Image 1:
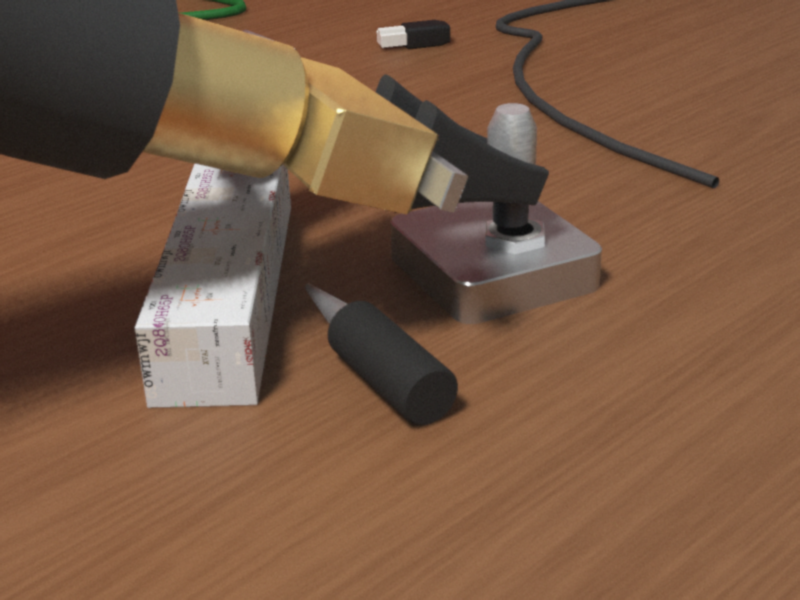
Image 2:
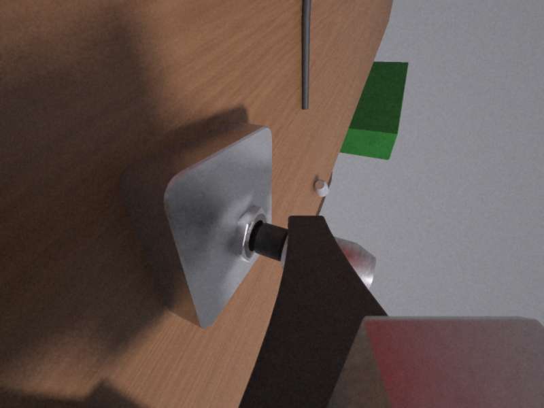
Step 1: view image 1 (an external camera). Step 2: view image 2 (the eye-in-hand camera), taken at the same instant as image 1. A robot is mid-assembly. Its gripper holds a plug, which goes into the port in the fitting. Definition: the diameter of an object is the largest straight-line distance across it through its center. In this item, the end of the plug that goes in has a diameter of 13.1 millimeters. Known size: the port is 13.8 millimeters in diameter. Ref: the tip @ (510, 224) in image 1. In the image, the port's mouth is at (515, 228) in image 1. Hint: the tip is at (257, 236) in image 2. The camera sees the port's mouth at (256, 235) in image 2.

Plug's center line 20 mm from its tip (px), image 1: (511, 174)
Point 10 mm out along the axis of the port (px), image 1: (515, 203)
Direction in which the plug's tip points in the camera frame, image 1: [0.03, 0.87, 0.49]
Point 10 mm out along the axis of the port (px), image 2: (278, 242)
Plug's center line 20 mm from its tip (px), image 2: (303, 251)
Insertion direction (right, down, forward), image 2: [-0.91, -0.23, 0.34]
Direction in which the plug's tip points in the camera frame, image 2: [-0.91, -0.23, 0.34]
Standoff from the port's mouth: 1 mm
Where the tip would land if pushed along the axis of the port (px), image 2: (254, 235)
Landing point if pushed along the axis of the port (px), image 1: (510, 228)
